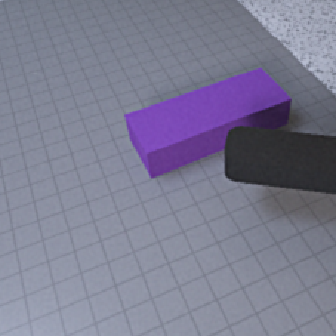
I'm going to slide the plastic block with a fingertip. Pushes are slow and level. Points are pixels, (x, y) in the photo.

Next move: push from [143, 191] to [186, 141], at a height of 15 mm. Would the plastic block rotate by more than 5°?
Yes.
